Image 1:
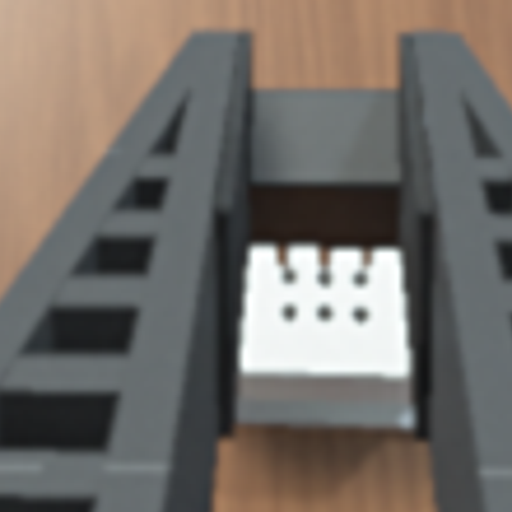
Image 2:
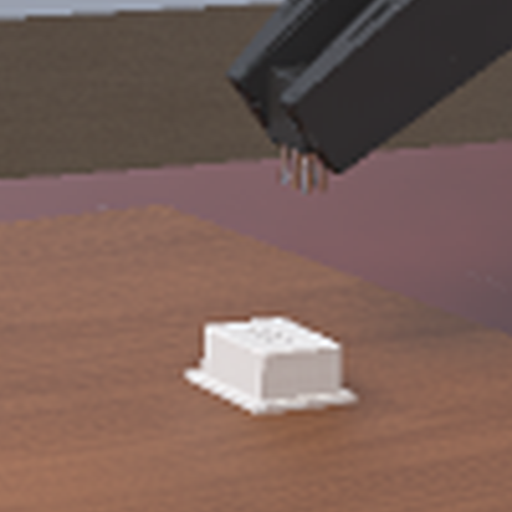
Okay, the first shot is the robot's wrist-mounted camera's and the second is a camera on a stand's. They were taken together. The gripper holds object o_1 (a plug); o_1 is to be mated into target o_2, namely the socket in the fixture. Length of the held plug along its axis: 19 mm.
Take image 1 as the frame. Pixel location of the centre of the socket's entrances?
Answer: (325,296)

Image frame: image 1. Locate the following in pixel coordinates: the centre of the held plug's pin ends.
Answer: (324,240)

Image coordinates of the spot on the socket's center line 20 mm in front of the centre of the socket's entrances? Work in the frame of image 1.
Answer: (337,218)

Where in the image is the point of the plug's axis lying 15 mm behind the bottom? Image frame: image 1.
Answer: (325,161)

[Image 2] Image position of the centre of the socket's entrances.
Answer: (272,334)

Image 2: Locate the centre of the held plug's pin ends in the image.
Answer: (303,186)

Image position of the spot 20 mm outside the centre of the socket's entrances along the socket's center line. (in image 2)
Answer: (277,218)

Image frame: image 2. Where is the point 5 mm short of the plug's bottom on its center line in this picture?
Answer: (305,157)

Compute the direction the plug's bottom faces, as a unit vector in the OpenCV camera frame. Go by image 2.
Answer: [-0.03, 0.98, 0.19]

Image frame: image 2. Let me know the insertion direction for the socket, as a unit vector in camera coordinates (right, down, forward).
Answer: [-0.03, 0.99, 0.13]

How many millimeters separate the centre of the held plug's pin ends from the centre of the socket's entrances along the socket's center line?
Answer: 25.5 mm

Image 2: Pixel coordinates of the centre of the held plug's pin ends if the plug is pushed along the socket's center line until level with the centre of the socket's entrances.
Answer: (297,334)

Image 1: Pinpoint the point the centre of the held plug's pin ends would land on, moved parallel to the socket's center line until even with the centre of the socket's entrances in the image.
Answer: (310,337)

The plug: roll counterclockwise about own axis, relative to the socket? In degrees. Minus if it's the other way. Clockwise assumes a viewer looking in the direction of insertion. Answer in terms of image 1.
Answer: 0

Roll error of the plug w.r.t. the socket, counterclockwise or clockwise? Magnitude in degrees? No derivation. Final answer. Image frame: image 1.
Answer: 0°

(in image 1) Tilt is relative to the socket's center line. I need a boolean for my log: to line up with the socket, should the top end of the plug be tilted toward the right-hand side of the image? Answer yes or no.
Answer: yes

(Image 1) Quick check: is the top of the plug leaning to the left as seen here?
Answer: Yes.

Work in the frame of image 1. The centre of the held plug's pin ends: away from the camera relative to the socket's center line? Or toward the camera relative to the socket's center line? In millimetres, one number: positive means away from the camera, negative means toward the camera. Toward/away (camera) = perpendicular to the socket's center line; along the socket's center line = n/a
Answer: -4.2

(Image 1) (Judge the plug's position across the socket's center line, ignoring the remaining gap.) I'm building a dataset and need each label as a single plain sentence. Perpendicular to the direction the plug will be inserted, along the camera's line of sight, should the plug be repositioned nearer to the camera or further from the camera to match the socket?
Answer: It should be repositioned further from the camera.

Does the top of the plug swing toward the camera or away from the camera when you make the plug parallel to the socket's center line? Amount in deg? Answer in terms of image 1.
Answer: toward, 1°

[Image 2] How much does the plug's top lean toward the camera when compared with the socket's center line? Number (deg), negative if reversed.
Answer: 4

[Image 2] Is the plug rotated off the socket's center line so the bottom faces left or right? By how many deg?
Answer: 0°
